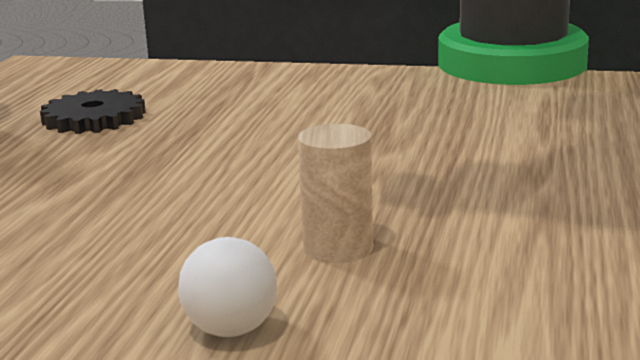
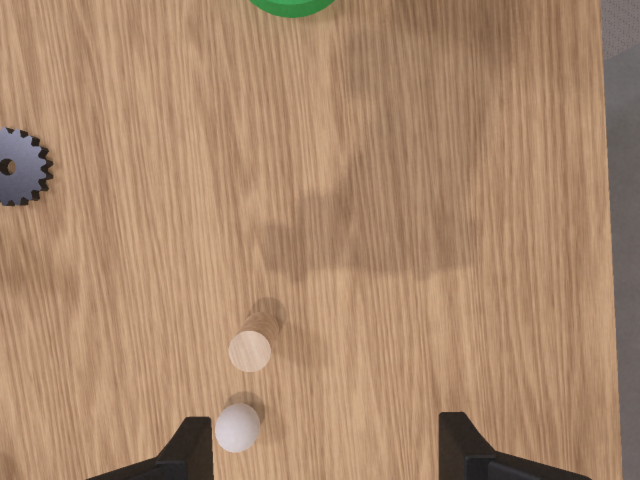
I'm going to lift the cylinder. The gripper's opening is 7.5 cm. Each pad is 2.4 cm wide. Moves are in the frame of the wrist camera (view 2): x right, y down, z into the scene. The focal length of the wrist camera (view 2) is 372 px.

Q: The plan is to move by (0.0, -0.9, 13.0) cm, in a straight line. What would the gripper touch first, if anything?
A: The cylinder

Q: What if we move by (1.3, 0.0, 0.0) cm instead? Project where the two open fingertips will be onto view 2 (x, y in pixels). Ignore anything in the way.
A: (252, 454) and (477, 450)

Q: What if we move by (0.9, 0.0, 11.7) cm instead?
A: (279, 350) and (395, 348)
